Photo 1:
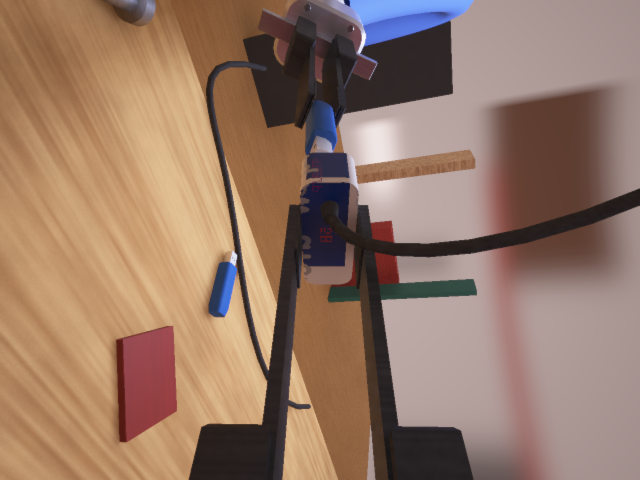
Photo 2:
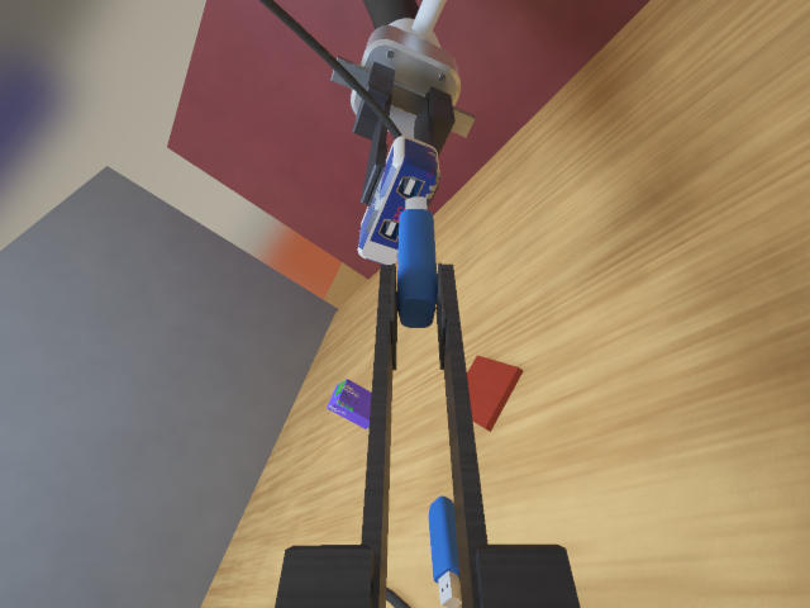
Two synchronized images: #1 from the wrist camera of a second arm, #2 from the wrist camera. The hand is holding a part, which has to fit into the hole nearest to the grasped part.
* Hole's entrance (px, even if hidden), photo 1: (328, 174)
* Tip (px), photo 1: (322, 158)
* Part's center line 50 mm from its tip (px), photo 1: (319, 114)
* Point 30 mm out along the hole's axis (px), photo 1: (326, 137)
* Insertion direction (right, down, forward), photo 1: [0.01, 0.68, -0.74]
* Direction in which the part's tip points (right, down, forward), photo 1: [0.03, 0.62, -0.78]
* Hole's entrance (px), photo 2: (409, 188)
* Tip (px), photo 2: (415, 206)
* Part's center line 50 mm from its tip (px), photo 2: (417, 305)
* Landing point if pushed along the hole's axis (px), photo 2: (415, 190)
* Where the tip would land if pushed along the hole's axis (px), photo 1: (322, 174)

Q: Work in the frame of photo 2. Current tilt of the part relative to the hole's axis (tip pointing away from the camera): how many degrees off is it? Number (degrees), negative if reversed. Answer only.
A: -4

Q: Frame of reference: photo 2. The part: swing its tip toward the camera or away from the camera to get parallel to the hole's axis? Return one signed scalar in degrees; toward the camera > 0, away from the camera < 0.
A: -4

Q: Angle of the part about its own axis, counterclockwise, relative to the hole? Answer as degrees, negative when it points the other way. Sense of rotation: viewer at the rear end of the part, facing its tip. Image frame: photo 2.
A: 20

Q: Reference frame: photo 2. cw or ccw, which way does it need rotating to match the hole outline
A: cw

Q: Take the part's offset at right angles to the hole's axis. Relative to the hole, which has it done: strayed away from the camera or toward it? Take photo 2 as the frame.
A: away

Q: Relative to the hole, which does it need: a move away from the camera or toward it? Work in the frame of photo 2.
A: toward

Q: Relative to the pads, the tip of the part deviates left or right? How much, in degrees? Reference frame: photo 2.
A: 0 degrees

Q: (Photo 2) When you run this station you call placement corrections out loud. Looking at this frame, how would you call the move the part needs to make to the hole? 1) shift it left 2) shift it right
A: 1

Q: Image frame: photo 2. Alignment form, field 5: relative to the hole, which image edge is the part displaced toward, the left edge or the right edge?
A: Right edge

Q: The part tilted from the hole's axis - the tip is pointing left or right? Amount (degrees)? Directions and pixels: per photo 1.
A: Right, 1 degree

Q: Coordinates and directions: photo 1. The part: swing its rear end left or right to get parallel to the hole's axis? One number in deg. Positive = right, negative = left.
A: 1
